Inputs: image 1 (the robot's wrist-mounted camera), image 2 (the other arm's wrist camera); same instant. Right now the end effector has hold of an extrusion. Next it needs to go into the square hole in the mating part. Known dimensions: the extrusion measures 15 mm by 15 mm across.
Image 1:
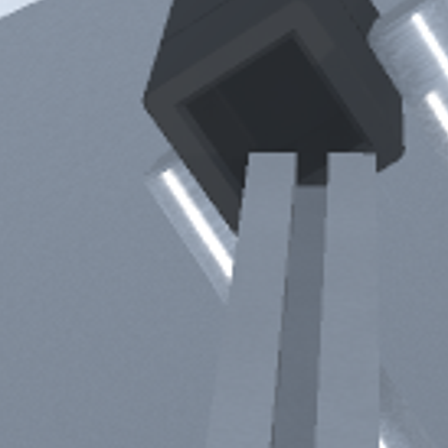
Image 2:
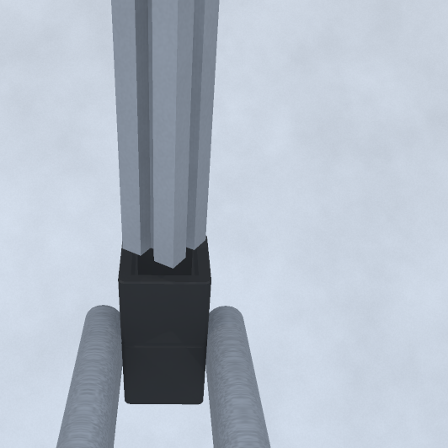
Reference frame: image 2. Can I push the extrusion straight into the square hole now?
Not yet. Twist the extrusion 34° counterclockwise, as seen from its back end. Shift the extrusion 9.1 mm farther from the camera. Then guide it straight in.
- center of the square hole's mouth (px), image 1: (273, 126)
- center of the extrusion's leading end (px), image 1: (312, 212)
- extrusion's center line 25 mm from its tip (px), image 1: (307, 287)
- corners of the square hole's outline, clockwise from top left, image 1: (184, 107), (292, 38), (363, 144), (256, 210)
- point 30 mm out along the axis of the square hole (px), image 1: (263, 207)
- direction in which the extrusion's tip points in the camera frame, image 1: [0.04, -0.43, 0.90]
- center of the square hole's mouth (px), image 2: (164, 255)
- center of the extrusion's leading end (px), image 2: (164, 244)
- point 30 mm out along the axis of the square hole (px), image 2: (165, 153)
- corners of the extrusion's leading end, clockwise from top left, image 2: (122, 248), (156, 222), (205, 239), (173, 268)
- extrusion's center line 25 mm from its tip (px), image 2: (165, 151)
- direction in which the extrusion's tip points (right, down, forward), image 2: [0.00, 0.79, 0.61]
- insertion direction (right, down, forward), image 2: [0.00, 0.79, 0.61]
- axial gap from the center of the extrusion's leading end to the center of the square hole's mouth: 9.9 mm
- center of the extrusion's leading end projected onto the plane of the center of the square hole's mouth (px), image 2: (164, 275)
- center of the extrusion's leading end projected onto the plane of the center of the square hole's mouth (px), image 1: (313, 185)
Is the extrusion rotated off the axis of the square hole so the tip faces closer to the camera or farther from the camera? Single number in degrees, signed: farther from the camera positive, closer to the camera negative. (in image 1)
0
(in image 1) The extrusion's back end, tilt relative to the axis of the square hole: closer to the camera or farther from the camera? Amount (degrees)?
0°
